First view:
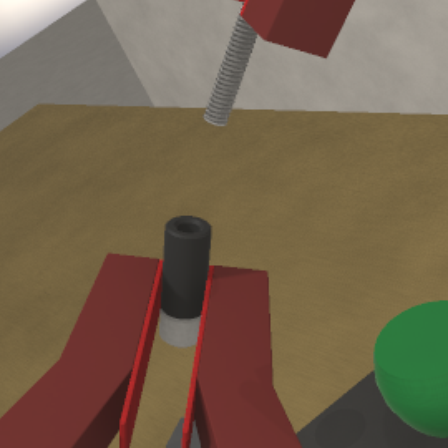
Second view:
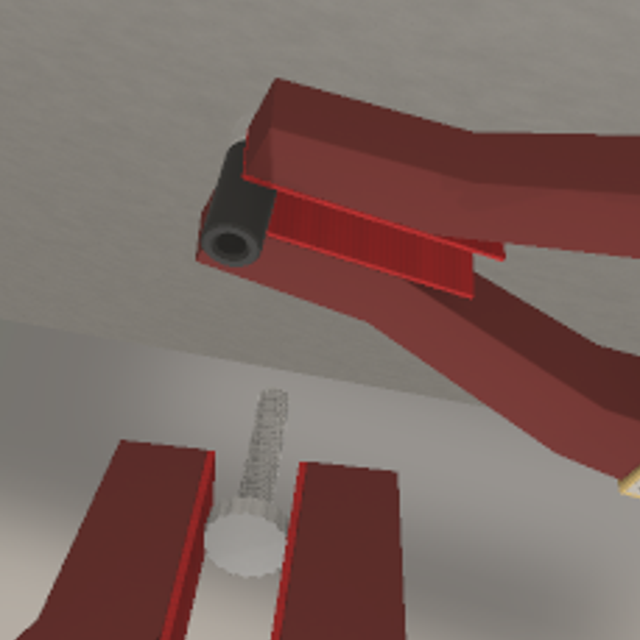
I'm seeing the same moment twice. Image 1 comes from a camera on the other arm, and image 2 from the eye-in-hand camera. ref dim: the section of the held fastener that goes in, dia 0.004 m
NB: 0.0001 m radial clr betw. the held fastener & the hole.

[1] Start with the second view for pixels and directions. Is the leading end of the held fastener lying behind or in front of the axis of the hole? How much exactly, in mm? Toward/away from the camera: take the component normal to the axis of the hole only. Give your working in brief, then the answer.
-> The second view: tip at [275, 398], hole at [230, 247]
The first view: tip at [214, 120], hole at [188, 225]
Let g be the gap along the axis, d the offset away from the second view's camera, and s the offset to the right in the second view
s ≈ 10.4 mm
In the second view it looks 16.4 mm out along the axis: 0.74 g + 0.68 d - 0.02 s = 16.4
In the first view it looks 3.0 mm across the axis (right is positive): -0.99 d + 0.13 s = 3.0
Solving: g = 24.0 mm, d = -1.7 mm
Answer: In front, 1.7 mm
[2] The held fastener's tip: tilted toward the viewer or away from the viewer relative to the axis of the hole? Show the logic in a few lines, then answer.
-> Tip at [275, 398]
20 mm back along its center line: [253, 509]
If it were straight, that would be at [242, 535]
The difference has a component of 23.3 px toward the viewer
At about 4.81 px/mm, that's 23.3 / 4.81 = 4.8 mm
Its tail end leans asin(4.8 / 20) = 14° that way, so its tip points away from the viewer
Answer: Away
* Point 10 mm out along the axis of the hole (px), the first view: [191, 174]
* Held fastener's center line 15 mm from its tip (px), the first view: [245, 31]
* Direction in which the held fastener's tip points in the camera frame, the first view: [-0.29, 0.87, 0.39]
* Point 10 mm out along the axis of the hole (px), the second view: [214, 301]
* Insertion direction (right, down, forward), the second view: [0.21, -0.73, 0.65]
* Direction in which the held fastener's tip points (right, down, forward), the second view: [0.16, -0.56, 0.82]
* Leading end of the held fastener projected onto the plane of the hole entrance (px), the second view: [308, 258]
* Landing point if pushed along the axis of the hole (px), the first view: [204, 255]
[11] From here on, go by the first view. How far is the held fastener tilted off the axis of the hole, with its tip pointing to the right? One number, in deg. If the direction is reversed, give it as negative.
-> -14
